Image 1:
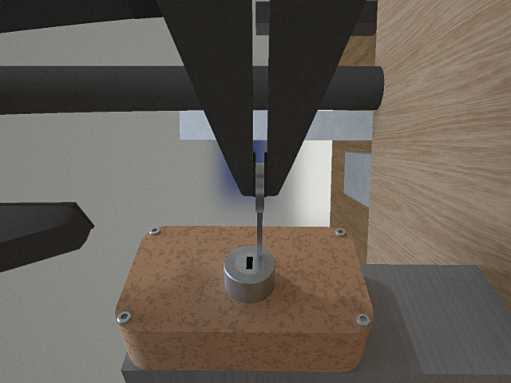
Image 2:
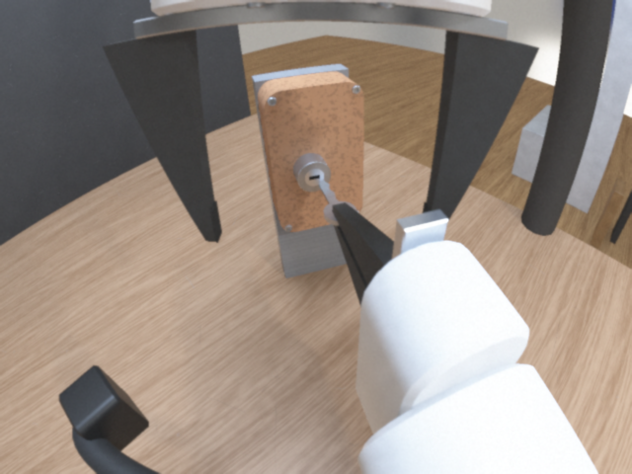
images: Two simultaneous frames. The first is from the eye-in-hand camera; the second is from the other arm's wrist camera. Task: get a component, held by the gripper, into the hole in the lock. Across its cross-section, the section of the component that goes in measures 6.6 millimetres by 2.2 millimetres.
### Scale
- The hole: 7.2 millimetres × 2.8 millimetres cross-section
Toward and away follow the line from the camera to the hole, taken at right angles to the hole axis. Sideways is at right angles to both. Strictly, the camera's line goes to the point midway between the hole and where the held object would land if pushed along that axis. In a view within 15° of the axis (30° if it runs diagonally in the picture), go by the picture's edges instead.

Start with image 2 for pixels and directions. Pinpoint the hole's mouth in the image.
(314, 177)
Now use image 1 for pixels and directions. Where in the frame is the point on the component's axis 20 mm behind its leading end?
(259, 218)
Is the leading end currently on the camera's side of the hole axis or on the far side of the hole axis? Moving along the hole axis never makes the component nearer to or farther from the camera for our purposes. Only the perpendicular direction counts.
Far side
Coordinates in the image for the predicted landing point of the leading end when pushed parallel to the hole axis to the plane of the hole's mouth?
(259, 254)
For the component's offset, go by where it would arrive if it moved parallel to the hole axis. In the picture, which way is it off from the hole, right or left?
right
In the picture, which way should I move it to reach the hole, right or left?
left
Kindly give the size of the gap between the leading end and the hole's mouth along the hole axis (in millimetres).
0
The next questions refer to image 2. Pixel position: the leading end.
(322, 181)
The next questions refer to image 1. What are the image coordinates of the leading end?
(259, 254)
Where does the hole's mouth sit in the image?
(249, 262)
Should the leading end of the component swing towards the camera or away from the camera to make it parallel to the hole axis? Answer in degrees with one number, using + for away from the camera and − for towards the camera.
0
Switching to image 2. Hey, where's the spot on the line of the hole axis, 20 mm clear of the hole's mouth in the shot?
(323, 194)
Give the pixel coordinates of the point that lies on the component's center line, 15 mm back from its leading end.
(329, 194)
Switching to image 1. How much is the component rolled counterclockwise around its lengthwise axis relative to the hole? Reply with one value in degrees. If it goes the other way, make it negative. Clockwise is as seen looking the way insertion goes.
0
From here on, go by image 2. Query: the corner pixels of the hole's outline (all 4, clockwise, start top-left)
(308, 176), (319, 174), (320, 178), (309, 180)
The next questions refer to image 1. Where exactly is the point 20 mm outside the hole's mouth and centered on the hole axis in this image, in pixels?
(249, 227)
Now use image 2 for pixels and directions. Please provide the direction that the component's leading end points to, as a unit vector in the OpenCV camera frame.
[-0.27, -0.62, 0.74]
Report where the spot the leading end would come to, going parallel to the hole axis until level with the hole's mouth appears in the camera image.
(322, 181)
